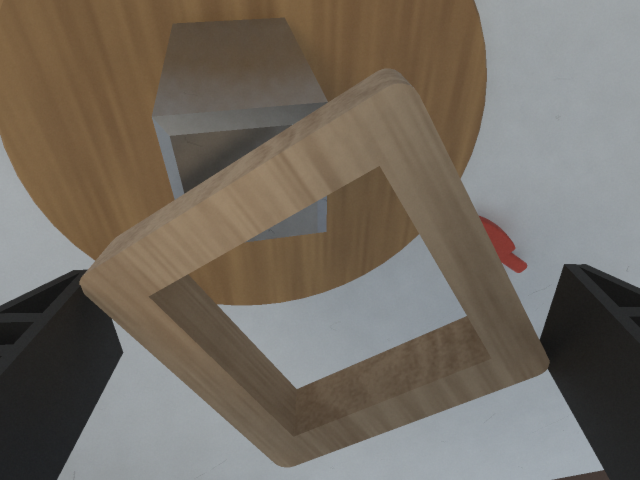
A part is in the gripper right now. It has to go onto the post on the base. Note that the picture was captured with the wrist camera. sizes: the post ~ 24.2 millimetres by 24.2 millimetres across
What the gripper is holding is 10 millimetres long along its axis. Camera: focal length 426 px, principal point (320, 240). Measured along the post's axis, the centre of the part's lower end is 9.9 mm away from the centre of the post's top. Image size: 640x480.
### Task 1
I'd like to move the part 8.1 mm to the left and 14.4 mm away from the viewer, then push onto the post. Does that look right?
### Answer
No. That move goes the wrong way. Swing the part's tail end 10° to the right and 12° away from the viewer, pivoting on its leading end. Twist it 31° clockwise, as seen from its tail end. Move the part 8.1 mm to the left and 14.4 mm toward the viewer. Then slide it straight on.
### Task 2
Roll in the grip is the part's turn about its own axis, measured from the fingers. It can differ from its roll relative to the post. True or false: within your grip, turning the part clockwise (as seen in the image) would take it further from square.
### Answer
False
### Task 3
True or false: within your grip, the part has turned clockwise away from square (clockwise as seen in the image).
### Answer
False
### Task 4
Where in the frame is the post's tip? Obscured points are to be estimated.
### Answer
(252, 189)
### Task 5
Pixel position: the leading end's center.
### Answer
(327, 286)
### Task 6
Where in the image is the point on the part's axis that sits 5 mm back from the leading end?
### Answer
(327, 306)
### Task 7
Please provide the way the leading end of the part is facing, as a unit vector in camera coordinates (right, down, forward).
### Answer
[0.01, -0.51, 0.86]
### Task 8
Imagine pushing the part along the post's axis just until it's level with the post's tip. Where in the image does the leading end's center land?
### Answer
(315, 245)
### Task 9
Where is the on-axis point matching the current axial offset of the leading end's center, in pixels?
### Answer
(258, 230)
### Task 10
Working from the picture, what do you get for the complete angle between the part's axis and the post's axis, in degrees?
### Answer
16°
